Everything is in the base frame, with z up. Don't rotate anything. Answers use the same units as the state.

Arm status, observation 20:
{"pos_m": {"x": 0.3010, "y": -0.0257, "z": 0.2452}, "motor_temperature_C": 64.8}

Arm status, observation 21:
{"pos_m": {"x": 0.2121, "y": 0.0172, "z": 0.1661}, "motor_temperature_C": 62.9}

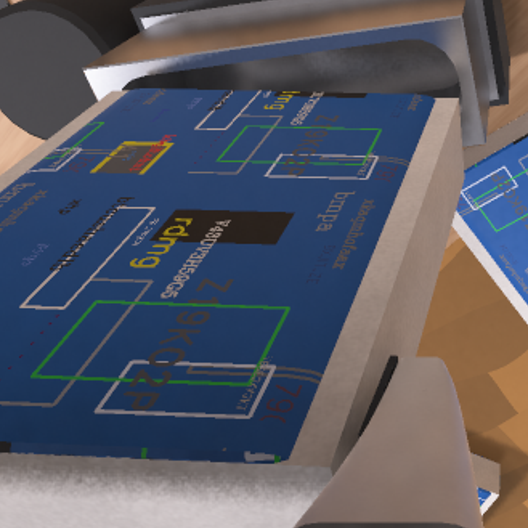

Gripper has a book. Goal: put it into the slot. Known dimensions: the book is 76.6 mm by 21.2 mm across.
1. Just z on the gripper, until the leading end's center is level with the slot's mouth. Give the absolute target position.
{"x": 0.2121, "y": 0.0172, "z": 0.1580}
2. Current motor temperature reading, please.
62.9 C
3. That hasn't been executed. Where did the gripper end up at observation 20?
{"x": 0.3010, "y": -0.0257, "z": 0.2452}
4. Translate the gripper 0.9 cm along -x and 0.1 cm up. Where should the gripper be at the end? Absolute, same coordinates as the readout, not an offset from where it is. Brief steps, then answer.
Now at {"x": 0.2121, "y": 0.0172, "z": 0.1661}
Move by {"x": -0.0090, "y": 0.0000, "z": 0.0010}
x: 0.2121 - 0.0090 = 0.2031
y: 0.0172 + 0.0000 = 0.0172
z: 0.1661 + 0.0010 = 0.1671
=> {"x": 0.2031, "y": 0.0172, "z": 0.1671}
